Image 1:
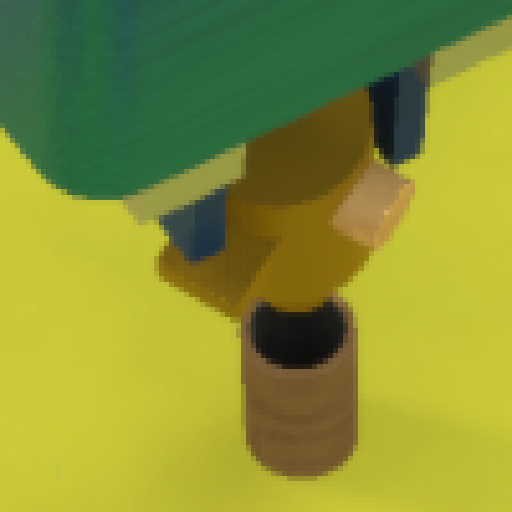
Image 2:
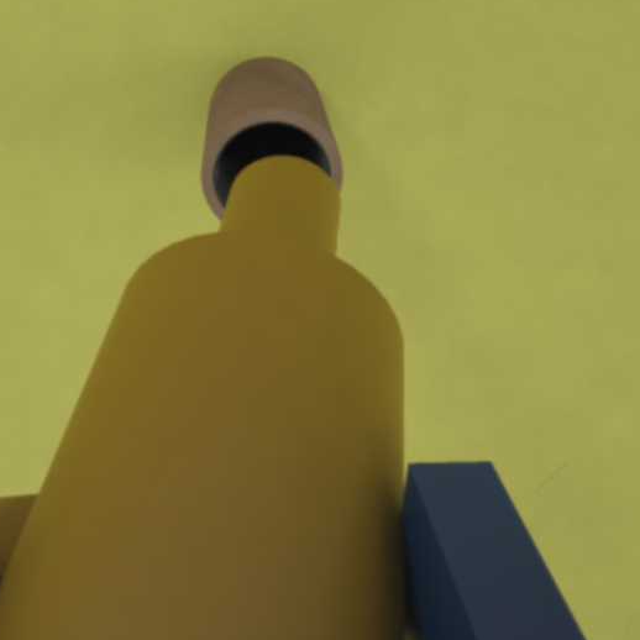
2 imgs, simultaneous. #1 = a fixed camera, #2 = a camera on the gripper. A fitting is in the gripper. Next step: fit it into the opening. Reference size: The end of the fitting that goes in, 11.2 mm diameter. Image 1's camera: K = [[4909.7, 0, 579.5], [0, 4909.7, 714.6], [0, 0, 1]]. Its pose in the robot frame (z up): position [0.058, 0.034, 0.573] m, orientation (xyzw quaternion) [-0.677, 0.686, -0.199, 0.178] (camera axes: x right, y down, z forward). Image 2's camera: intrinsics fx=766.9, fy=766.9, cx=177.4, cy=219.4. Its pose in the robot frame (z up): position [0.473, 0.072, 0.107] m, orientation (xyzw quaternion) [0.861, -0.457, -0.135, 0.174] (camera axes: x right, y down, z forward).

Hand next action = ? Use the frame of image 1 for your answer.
Tilt the fitting's tail end 15° away from the viewer, pivoting on its tip. Move the fitting 1.8 mm toward the viewer. Then slide it straight in.

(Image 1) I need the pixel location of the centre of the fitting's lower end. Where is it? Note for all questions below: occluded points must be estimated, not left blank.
[296, 275]

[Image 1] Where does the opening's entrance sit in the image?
[298, 329]

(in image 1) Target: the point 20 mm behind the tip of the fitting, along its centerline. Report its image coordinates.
[290, 221]

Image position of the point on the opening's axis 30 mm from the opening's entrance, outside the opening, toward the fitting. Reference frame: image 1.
[292, 196]

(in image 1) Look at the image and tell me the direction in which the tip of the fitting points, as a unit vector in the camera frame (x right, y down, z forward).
[-0.02, 0.27, 0.96]

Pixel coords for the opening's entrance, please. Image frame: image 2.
[271, 177]

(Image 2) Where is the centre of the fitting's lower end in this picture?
[285, 200]

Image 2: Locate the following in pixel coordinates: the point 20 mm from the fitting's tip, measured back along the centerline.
[256, 342]

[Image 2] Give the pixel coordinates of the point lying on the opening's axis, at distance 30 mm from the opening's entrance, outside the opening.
[285, 319]

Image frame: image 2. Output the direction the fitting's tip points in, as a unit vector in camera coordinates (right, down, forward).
[0.23, -0.60, 0.77]

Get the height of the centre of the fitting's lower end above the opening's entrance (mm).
9.9 mm

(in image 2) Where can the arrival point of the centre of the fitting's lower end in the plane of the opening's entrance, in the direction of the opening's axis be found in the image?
[280, 165]

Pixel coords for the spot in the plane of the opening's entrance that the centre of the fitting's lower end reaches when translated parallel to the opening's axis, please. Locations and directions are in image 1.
[298, 318]

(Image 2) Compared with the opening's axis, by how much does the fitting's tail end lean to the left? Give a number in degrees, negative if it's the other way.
+11

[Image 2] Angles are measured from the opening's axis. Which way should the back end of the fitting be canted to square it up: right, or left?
It should be canted right.

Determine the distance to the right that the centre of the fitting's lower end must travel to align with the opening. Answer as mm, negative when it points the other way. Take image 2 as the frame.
-1.2
